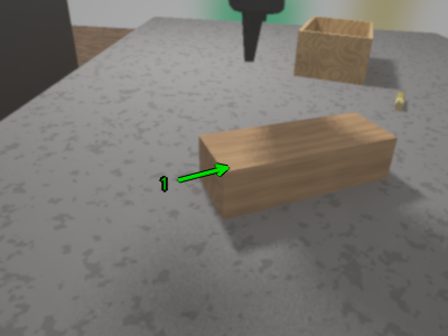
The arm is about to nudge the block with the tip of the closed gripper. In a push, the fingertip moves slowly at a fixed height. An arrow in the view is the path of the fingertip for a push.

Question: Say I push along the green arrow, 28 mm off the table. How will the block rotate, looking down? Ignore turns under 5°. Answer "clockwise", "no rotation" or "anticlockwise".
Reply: no rotation
